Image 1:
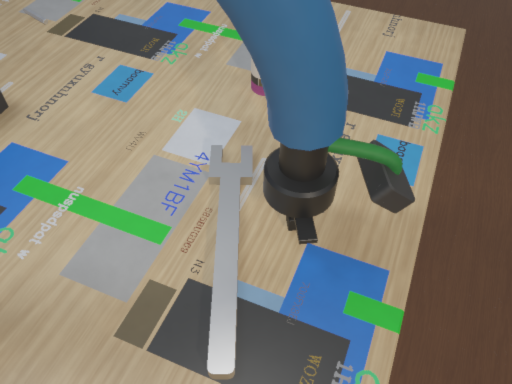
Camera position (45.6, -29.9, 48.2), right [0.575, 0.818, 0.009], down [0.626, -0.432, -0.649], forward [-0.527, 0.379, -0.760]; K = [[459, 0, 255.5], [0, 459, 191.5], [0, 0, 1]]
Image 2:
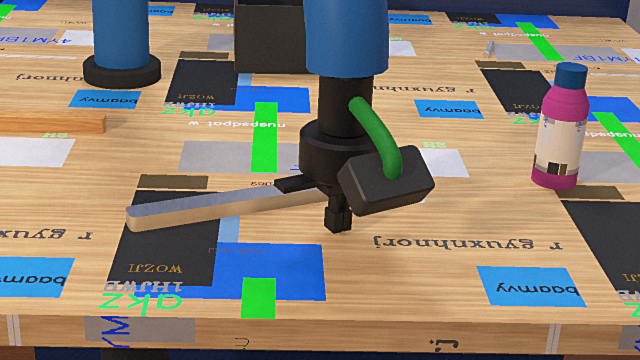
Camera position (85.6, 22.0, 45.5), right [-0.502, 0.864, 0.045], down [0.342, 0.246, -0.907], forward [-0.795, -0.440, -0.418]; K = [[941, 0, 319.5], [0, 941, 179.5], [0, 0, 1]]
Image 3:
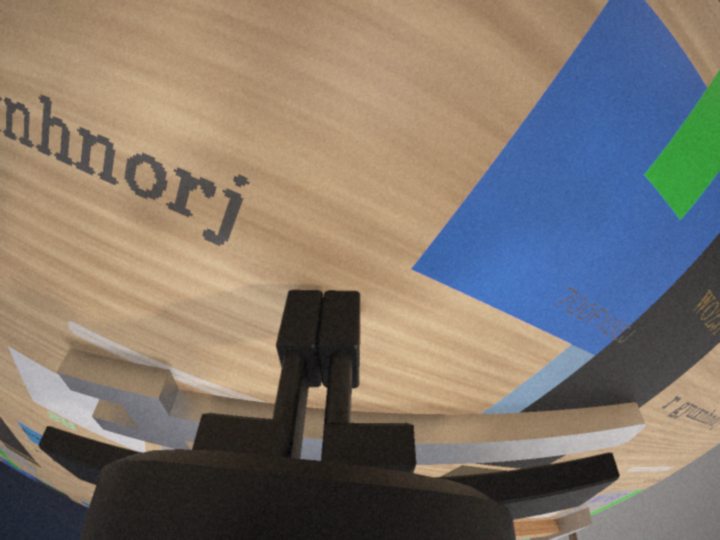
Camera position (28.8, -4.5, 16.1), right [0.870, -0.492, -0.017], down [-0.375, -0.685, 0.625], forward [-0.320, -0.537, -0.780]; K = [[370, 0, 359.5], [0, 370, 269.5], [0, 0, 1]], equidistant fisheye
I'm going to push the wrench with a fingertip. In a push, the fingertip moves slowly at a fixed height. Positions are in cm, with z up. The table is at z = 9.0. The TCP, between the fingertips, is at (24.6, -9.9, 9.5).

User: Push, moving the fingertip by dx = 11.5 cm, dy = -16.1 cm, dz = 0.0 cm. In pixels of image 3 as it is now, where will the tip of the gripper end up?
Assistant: (668, 411)

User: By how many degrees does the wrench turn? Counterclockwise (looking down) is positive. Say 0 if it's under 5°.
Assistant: 0

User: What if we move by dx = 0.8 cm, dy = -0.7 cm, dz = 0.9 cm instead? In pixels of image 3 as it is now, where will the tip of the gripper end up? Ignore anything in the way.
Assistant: (365, 348)

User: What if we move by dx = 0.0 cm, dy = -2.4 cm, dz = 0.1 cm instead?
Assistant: (370, 364)

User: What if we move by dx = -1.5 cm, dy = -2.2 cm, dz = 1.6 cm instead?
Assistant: (320, 419)
